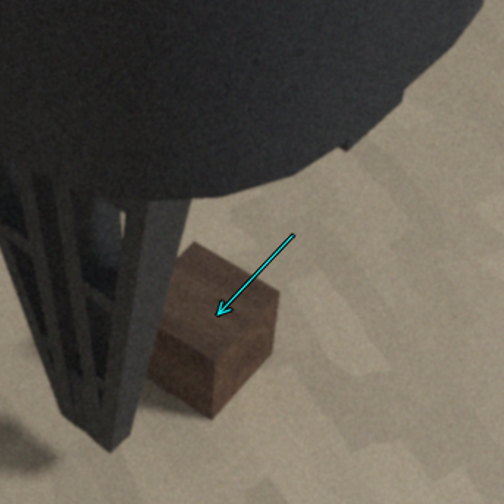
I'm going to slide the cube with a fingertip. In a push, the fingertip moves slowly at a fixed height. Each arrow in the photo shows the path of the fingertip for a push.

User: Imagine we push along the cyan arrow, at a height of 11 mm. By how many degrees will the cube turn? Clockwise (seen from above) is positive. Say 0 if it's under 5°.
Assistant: 0
